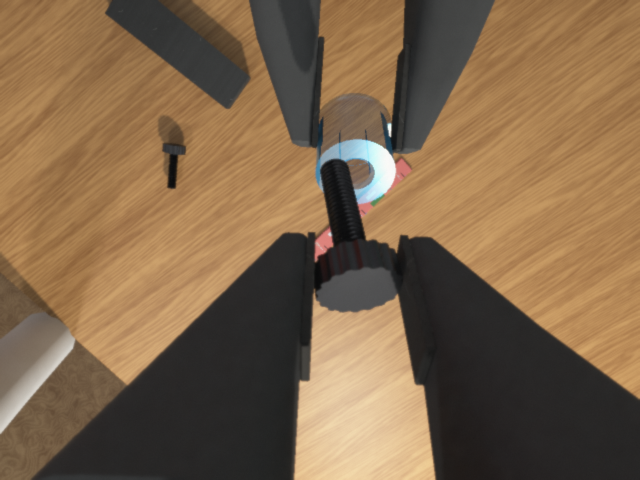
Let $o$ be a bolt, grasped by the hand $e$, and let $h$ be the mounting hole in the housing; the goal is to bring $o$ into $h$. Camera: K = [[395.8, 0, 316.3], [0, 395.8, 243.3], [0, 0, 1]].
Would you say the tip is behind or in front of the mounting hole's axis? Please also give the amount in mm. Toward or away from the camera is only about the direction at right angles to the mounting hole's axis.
in front, 9.6 mm

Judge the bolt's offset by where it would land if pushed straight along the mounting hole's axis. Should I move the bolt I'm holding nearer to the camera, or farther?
I should move it farther.

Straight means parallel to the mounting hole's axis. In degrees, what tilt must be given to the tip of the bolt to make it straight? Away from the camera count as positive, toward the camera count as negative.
+8°

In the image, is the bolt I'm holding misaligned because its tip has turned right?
No

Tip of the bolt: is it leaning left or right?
Left.
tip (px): x=334, y=168
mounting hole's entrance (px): x=355, y=174
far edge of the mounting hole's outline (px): x=355, y=186
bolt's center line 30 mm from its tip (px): x=353, y=261
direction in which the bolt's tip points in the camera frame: [-0.12, -0.80, 0.58]
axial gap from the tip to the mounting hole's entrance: 9.9 mm
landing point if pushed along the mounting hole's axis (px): x=334, y=148
